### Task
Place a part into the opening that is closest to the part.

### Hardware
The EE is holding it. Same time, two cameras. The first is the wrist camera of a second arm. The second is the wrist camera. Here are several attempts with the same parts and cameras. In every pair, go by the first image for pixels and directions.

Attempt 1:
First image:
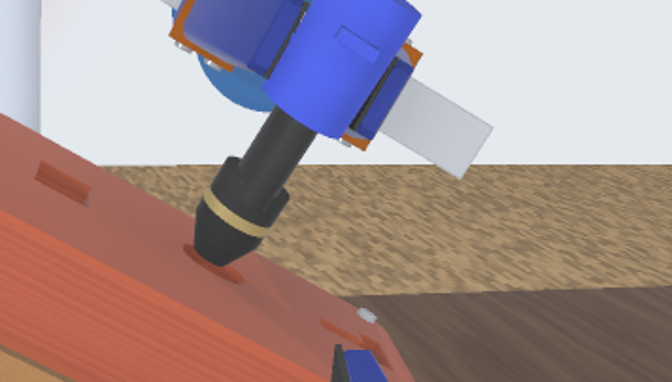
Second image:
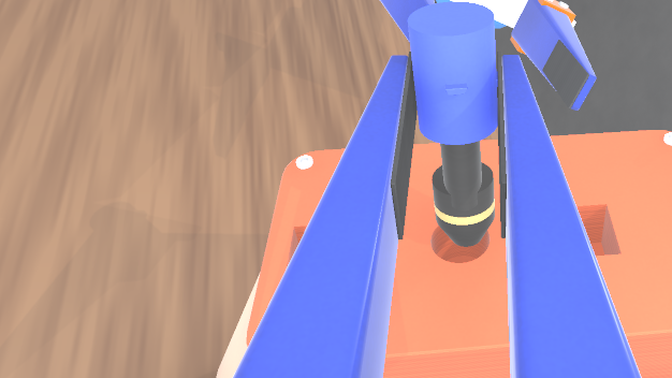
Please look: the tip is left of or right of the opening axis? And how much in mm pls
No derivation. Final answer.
Left, 1.6 mm

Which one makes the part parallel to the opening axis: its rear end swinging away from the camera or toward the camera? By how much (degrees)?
Away, 7°

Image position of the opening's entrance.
[214, 264]

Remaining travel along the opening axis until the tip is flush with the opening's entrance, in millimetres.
1.2 mm

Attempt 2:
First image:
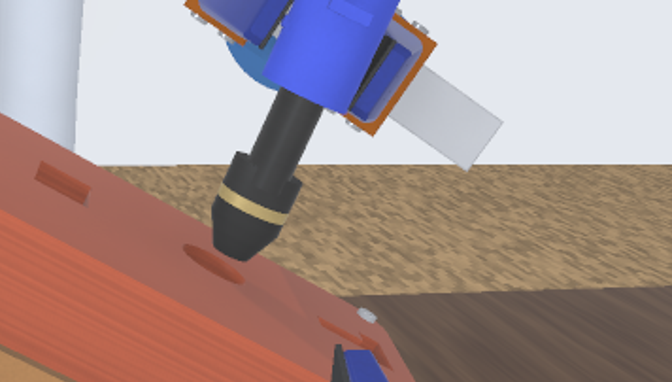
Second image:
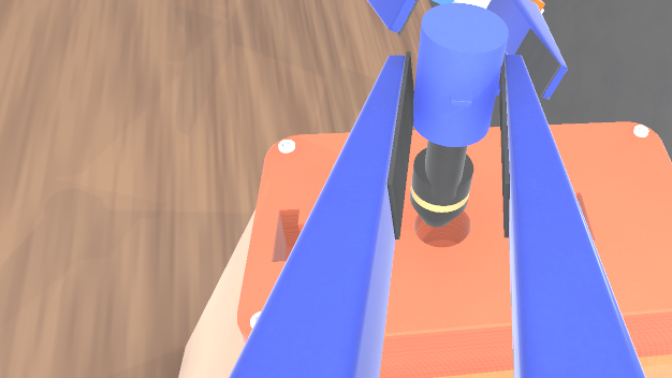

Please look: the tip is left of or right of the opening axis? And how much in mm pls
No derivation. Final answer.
Right, 1.6 mm

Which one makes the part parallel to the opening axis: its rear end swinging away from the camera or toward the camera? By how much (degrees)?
0°

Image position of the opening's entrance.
[214, 264]

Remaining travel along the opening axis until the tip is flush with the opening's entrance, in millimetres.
3.4 mm

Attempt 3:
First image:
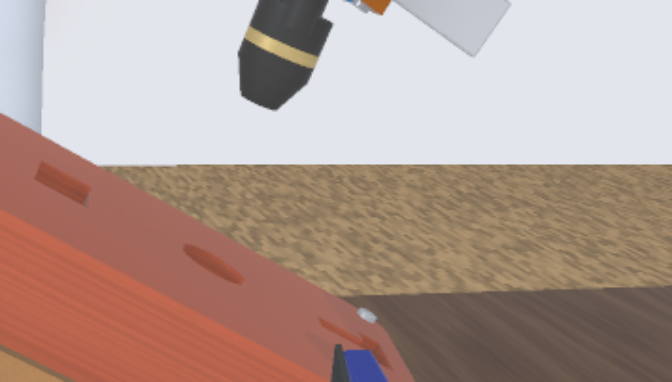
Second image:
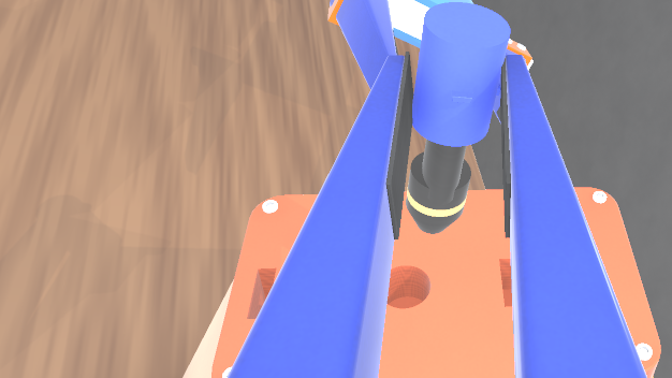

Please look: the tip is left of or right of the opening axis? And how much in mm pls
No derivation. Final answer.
Left, 7.8 mm

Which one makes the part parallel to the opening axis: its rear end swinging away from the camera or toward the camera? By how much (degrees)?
Away, 3°

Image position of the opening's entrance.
[214, 264]

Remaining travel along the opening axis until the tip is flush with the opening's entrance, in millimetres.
29.5 mm

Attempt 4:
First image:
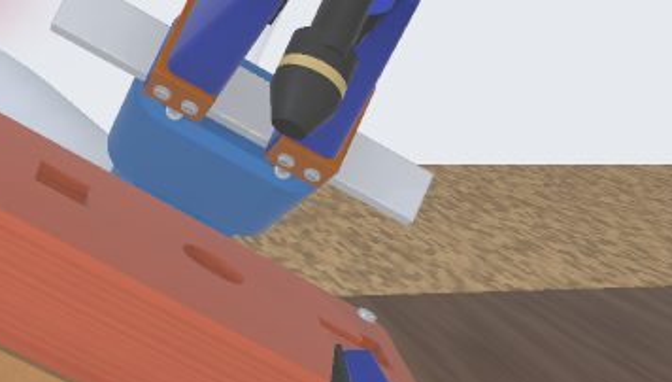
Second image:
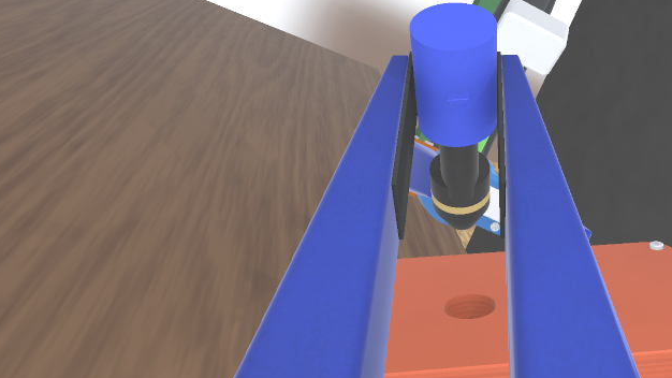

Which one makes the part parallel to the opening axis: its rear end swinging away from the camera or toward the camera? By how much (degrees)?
Toward, 29°

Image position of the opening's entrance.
[214, 264]

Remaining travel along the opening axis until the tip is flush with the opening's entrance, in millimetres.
27.7 mm

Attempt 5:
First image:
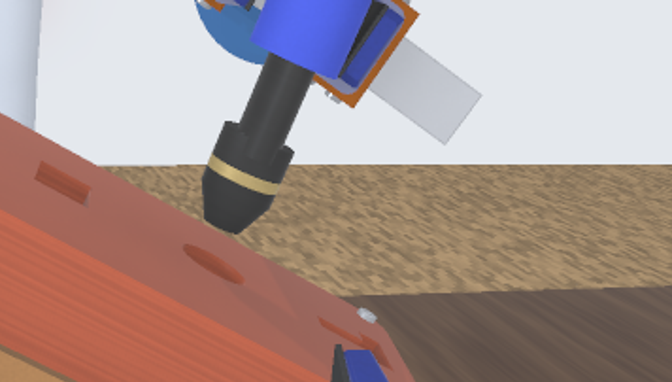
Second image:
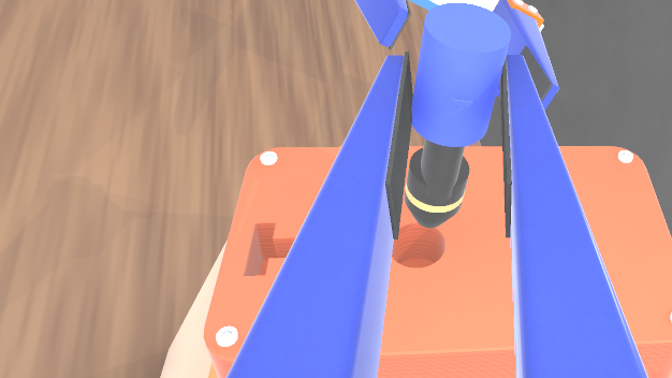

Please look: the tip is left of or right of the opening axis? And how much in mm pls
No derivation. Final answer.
Left, 2.4 mm

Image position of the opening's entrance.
[214, 264]

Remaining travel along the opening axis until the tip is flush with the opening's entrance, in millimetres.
7.7 mm
